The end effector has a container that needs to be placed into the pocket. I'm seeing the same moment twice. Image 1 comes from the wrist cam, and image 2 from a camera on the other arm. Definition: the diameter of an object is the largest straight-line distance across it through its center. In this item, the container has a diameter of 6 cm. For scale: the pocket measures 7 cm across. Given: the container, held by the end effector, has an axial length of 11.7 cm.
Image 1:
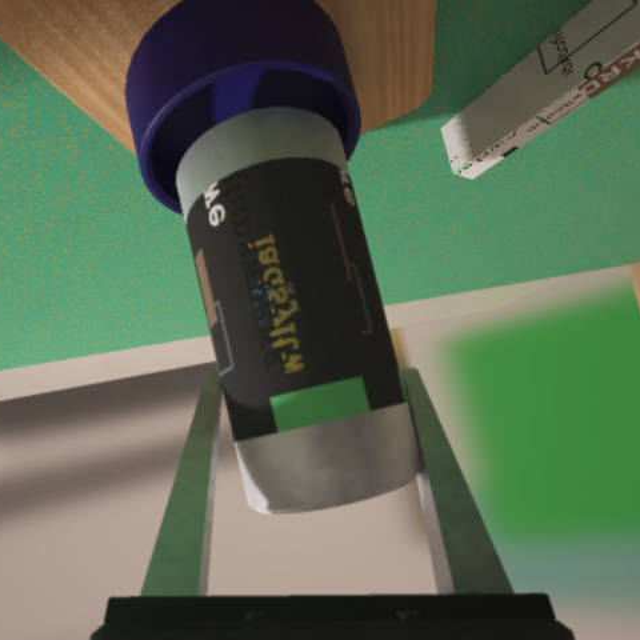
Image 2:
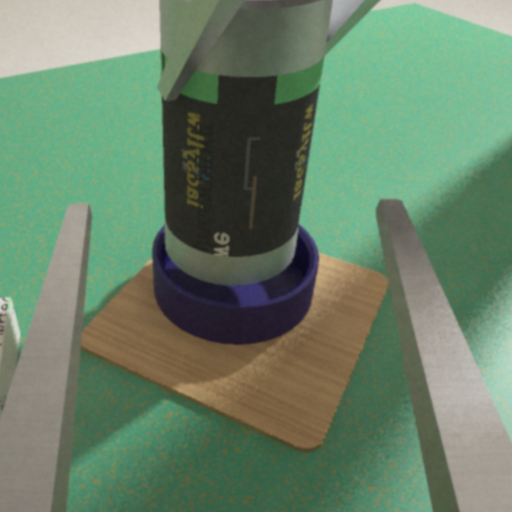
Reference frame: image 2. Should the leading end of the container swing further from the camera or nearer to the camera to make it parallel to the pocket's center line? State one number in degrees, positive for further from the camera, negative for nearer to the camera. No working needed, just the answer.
0
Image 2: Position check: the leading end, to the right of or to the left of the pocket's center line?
left
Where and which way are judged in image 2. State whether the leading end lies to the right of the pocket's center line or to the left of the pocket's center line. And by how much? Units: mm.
2.6 mm left
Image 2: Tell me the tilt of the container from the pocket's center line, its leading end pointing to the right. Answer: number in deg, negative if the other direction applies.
0
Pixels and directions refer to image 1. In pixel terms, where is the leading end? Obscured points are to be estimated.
(259, 170)
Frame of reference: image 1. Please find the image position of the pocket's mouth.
(253, 163)
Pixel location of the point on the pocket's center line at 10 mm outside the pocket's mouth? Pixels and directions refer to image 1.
(259, 189)
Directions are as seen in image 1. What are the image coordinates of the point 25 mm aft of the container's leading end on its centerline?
(274, 235)
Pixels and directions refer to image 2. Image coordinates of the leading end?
(229, 245)
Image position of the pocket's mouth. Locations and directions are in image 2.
(235, 248)
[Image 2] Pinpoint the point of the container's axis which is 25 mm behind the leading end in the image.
(232, 200)
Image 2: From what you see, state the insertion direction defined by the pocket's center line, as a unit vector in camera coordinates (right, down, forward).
[0.00, 0.79, 0.62]
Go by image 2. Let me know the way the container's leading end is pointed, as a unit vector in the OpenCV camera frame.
[-0.01, 0.79, 0.62]
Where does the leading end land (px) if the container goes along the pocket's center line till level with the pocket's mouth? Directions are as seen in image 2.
(229, 248)
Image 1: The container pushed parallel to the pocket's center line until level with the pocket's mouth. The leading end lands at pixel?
(258, 165)
